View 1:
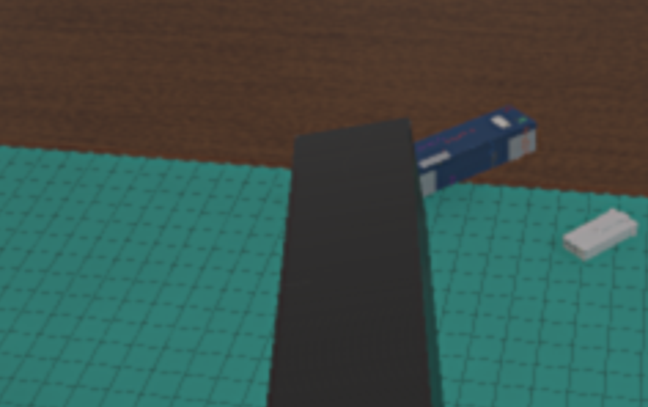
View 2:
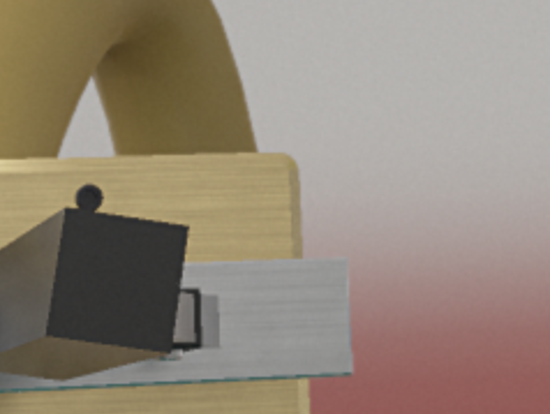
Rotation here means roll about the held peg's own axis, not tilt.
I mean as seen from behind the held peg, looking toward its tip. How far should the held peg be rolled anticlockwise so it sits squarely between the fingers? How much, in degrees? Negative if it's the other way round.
-10
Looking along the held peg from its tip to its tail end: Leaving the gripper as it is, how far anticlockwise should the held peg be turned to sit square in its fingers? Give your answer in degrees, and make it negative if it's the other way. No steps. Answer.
+10
